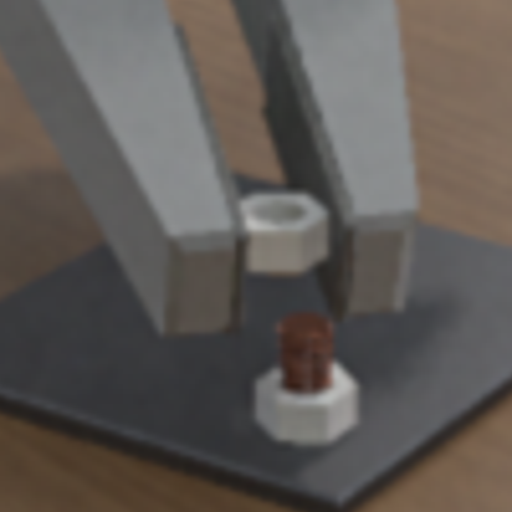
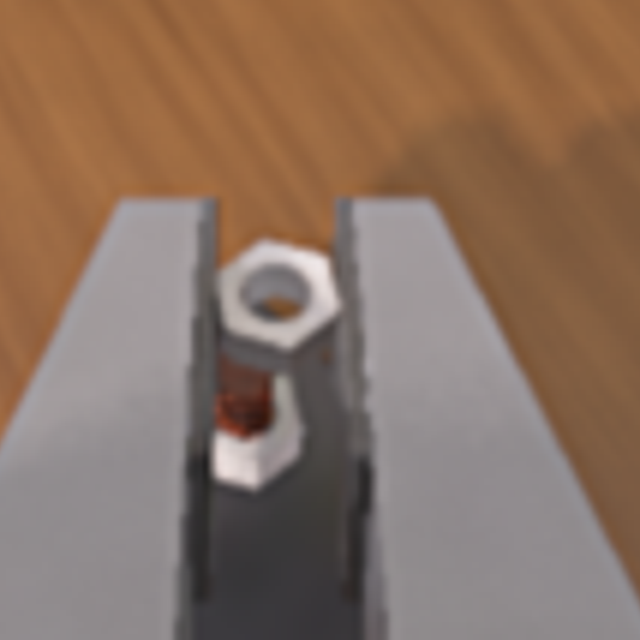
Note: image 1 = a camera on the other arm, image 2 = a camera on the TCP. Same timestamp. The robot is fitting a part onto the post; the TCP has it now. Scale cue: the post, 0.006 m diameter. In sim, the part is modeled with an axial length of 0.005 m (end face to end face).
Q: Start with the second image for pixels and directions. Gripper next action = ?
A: Move the part 2.9 mm to the left and 0.7 mm away from the viewer. Then push it straight on.
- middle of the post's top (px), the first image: [305, 323]
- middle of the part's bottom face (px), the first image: [278, 255]
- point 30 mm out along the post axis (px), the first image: [304, 67]
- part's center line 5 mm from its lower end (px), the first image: [277, 213]
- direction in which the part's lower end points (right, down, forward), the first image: [-0.03, 0.89, 0.45]
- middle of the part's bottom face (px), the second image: [276, 326]
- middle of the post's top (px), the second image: [244, 370]
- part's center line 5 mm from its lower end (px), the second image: [276, 293]
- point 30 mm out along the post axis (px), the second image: [240, 162]
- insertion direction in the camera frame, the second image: [0.00, 0.64, 0.77]
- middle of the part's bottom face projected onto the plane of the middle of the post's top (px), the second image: [275, 377]
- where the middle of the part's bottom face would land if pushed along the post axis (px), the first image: [278, 323]
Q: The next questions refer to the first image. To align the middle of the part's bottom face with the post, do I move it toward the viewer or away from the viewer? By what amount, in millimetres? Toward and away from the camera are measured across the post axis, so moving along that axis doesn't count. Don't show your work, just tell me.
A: 0.0 mm
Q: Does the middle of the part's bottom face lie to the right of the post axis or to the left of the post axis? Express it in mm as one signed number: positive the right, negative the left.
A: -3.0
